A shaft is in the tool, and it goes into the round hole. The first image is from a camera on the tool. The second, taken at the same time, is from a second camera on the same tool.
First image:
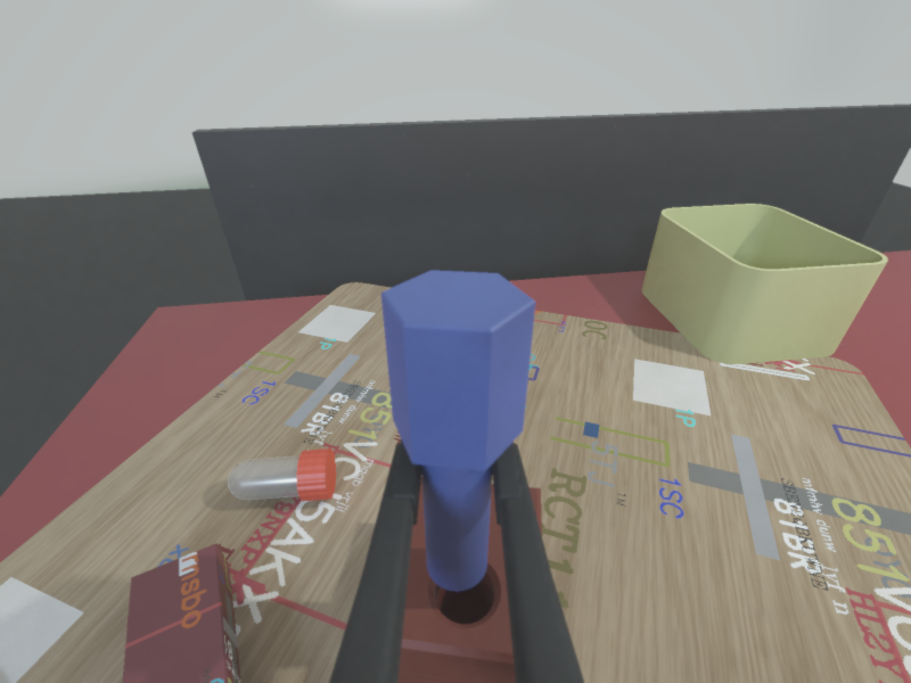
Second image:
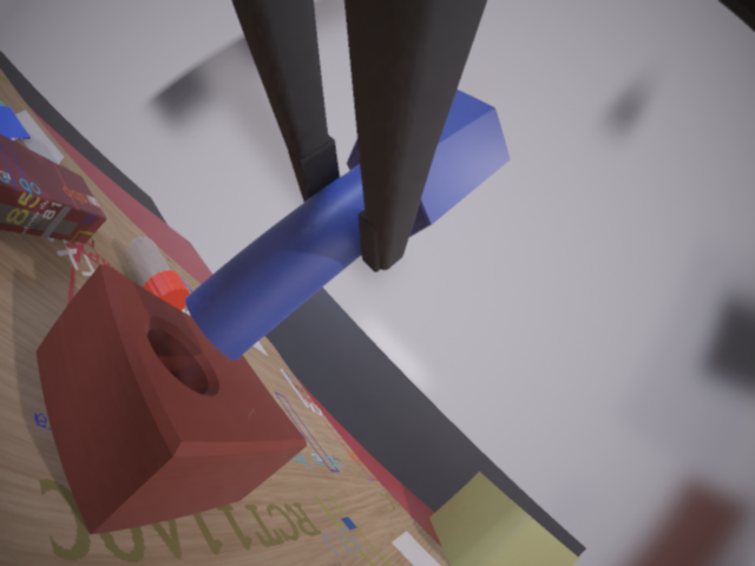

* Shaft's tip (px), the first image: (456, 561)
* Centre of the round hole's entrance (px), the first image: (464, 588)
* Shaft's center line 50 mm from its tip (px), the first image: (456, 448)
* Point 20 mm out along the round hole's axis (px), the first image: (464, 555)
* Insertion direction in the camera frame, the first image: [0.01, 0.82, 0.57]
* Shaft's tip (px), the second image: (211, 328)
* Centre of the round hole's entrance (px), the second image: (183, 355)
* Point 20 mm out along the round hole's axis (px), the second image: (241, 299)
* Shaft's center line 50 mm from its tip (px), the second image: (363, 206)
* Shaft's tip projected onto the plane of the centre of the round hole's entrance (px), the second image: (189, 350)
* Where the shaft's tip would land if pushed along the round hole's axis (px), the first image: (457, 575)

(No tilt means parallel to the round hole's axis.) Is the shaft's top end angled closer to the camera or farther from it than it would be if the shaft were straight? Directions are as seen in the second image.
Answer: It's angled farther from the camera.

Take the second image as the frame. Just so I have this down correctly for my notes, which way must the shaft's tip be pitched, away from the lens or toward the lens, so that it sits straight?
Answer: Away

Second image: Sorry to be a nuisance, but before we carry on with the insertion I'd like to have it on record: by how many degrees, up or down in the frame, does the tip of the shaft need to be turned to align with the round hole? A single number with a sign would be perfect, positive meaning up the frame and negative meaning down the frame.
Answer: -3°

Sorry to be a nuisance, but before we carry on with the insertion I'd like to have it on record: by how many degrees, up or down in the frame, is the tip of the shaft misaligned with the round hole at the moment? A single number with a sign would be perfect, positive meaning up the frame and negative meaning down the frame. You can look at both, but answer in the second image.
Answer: +3°

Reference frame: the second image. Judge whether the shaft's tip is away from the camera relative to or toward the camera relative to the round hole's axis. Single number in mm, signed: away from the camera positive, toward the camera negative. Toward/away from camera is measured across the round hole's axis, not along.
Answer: 5

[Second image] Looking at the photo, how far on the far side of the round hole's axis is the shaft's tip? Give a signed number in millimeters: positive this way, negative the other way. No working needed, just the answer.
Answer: 5
